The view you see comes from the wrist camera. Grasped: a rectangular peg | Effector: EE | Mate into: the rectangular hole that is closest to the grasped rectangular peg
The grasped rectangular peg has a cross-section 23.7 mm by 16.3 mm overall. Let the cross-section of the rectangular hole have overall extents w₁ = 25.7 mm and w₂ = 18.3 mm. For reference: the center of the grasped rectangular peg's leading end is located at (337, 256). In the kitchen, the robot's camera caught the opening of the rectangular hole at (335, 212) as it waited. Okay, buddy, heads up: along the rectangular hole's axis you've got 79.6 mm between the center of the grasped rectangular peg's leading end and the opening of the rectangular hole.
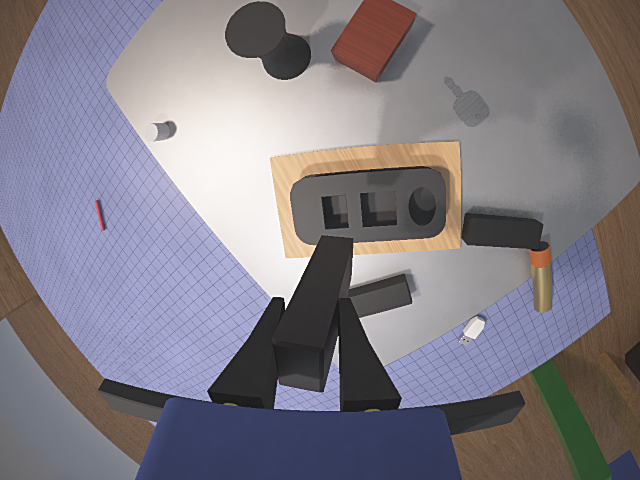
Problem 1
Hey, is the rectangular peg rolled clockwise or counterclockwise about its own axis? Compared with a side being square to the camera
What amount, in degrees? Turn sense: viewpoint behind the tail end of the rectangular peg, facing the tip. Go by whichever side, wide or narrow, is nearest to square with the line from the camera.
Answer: counterclockwise, 15°

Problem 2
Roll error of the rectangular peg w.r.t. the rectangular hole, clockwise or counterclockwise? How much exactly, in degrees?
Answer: clockwise, 8°

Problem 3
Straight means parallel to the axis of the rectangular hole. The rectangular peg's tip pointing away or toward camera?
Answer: toward

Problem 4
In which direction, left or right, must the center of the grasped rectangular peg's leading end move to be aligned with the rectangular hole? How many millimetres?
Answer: left, 10.2 mm

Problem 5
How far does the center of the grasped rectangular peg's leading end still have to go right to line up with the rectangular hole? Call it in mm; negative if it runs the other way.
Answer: -10.2

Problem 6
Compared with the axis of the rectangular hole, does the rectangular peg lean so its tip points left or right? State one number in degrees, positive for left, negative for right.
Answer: -1
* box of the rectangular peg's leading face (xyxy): [324, 236, 351, 274]
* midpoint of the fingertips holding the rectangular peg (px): (311, 310)
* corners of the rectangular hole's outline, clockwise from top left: (321, 197), (345, 195), (348, 227), (325, 229)
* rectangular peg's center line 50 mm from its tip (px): (315, 320)
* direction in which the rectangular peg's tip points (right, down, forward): [0.21, -0.45, 0.87]
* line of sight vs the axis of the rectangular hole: 16°
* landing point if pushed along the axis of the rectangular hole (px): (347, 216)
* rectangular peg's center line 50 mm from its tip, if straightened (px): (323, 307)
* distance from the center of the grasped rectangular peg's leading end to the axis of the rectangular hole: 10.2 mm
